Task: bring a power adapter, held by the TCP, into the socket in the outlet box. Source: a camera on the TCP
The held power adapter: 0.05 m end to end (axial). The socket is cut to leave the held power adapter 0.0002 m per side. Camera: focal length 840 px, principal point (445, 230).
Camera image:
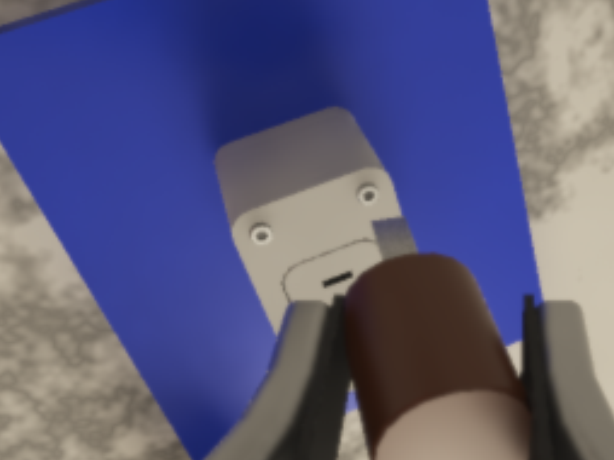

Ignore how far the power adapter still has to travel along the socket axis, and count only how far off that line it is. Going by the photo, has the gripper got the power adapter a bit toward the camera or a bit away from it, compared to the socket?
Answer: A bit toward the camera, 20.8 mm.

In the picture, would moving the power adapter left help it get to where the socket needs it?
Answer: Yes

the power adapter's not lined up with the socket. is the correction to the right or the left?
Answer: to the left

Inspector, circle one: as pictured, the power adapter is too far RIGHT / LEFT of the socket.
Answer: Right

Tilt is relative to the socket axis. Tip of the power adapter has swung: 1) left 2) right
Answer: 2

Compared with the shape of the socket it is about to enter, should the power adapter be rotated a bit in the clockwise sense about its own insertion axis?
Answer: No
